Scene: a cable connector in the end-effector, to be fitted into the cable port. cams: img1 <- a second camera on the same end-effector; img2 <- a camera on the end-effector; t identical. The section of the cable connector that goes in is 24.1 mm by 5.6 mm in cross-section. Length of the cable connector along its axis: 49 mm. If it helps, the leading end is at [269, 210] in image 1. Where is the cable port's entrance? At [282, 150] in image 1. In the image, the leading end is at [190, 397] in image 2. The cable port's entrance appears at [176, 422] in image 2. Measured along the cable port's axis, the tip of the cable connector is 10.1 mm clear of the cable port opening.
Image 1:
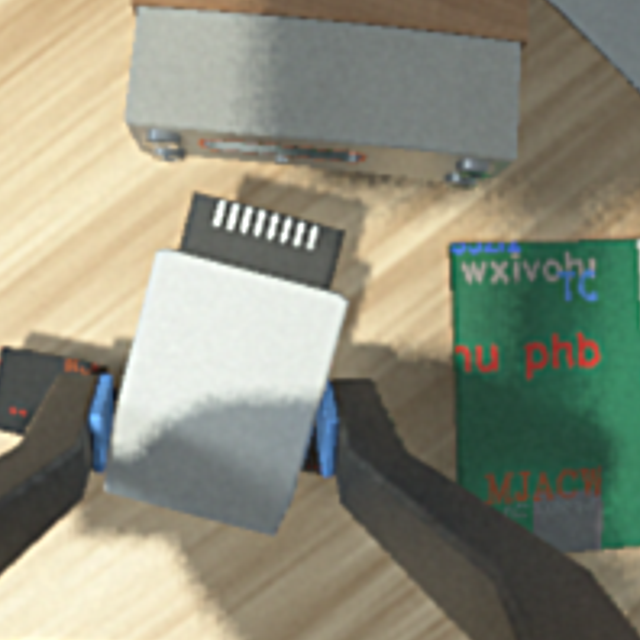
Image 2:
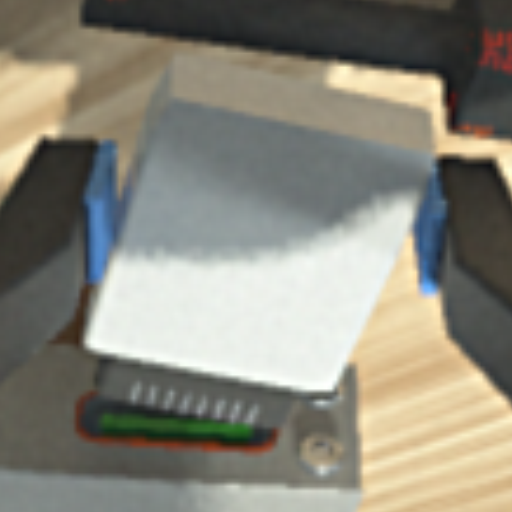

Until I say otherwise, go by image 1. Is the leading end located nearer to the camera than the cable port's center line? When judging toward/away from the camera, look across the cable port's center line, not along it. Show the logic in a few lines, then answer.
Image 1: leading end at [269, 210], cable port at [282, 150]
Image 2: leading end at [190, 397], cable port at [176, 422]
Let g be the gap along the axis, d the offset away from image 1's camera, and s the offset to the right in image 1
s ≈ -1.1 mm
In image 1 it looks 9.4 mm out along the axis: 0.98 g + 0.22 d = 9.4
In image 2 it looks 3.3 mm out along the axis: 0.5 g + 0.86 d - 0.06 s = 3.3
Solving: g = 10.1 mm, d = -2.1 mm
=> yes

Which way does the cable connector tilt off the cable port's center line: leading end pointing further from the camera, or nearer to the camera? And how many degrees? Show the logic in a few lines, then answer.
If it were straight, the cable connector would be seen about 81° from end-on
It's seen about 89° from end-on
Its back end leans 89 - 81 = 8° further from the camera, so its leading end points nearer to the camera
=> 8° nearer

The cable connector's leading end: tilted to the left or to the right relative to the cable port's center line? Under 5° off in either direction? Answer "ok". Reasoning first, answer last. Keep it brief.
Leading end at [269, 210]
30 mm back along its center line: [220, 397]
If it were straight, that would be at [250, 406]
The difference has a component of 31.6 px to the left
At about 6.5 px/mm, that's 31.6 / 6.5 = 4.9 mm
Its back end leans asin(4.9 / 30) = 9° that way, so its leading end points to the right
=> right
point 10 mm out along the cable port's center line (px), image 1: [276, 212]
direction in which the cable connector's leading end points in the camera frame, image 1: [0.25, -0.96, -0.09]
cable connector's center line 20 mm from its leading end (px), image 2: [232, 290]
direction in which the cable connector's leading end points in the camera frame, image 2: [-0.26, 0.78, 0.57]
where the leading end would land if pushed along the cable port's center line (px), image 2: [184, 437]
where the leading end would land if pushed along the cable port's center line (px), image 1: [275, 146]
